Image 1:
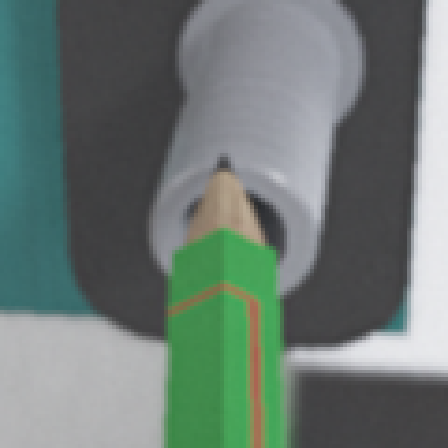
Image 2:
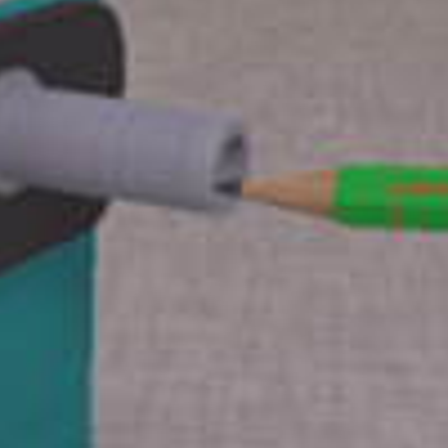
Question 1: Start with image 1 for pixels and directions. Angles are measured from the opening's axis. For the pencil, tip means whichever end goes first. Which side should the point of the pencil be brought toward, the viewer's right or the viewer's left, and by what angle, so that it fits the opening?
The viewer's right, 6°
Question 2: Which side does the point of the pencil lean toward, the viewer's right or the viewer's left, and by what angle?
The viewer's left, 6°
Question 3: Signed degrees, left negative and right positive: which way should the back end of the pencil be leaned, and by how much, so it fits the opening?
-6°
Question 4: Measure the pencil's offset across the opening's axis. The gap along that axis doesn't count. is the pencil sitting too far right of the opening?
no
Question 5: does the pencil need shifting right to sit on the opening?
yes
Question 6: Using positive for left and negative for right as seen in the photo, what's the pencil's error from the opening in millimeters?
+2.0 mm
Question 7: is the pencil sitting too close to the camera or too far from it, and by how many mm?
too close to the camera, 7.0 mm
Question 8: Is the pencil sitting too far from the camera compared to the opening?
No
